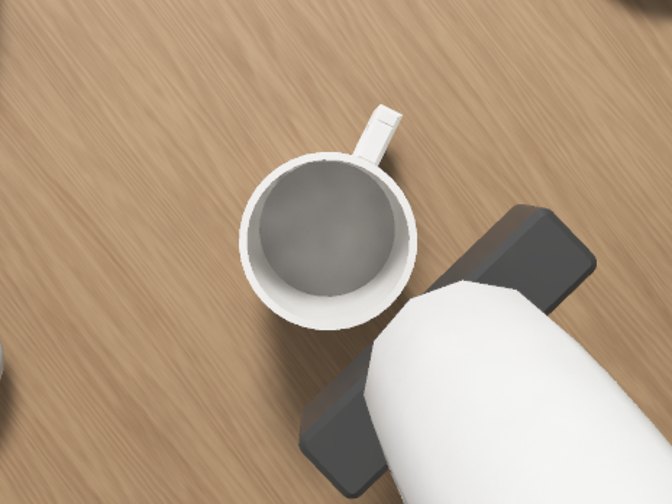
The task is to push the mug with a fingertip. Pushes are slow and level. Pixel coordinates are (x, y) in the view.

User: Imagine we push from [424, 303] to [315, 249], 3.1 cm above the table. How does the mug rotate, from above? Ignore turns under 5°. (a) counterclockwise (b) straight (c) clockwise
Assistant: c
